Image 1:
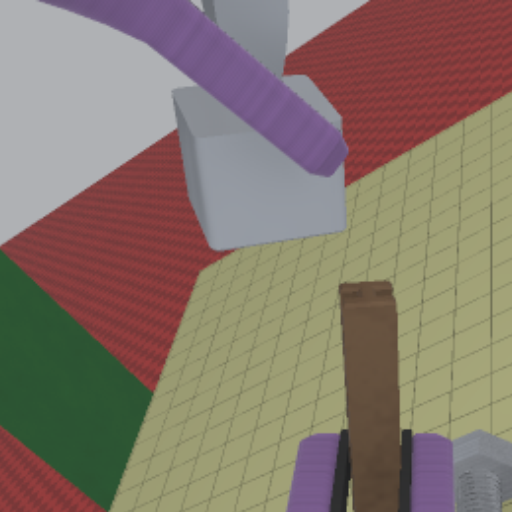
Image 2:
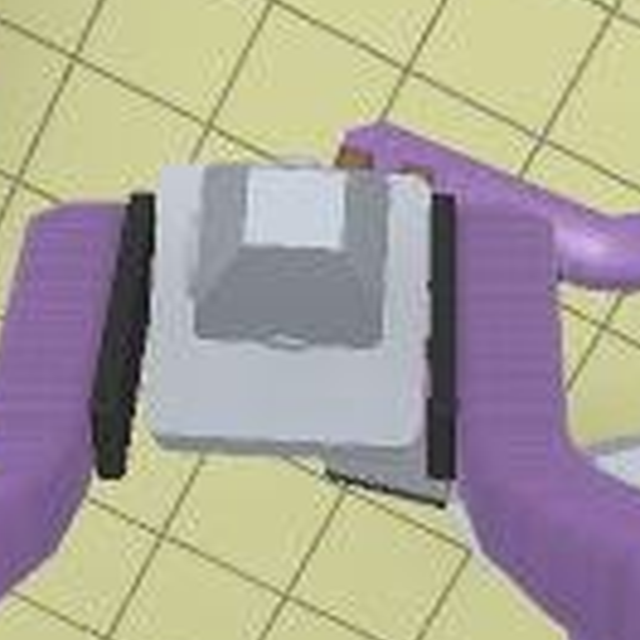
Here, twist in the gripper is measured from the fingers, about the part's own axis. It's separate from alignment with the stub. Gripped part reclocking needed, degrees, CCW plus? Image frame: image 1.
+2°
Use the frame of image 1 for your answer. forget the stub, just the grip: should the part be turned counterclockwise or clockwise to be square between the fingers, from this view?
counterclockwise
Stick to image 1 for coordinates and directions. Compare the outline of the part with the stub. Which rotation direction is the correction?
Clockwise
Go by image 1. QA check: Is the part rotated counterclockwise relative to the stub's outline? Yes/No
Yes
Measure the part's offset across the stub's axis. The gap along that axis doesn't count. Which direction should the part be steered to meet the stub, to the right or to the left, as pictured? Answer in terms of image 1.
It should be steered to the right.
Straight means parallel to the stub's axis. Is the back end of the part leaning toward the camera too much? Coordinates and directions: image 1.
Yes
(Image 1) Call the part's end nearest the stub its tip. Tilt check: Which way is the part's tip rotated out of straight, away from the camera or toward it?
The tip is rotated 4° away from the camera.
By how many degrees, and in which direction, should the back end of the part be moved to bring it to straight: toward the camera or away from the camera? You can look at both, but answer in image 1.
4°, away from the camera
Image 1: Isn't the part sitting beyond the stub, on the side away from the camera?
Yes
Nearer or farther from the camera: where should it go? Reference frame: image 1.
nearer
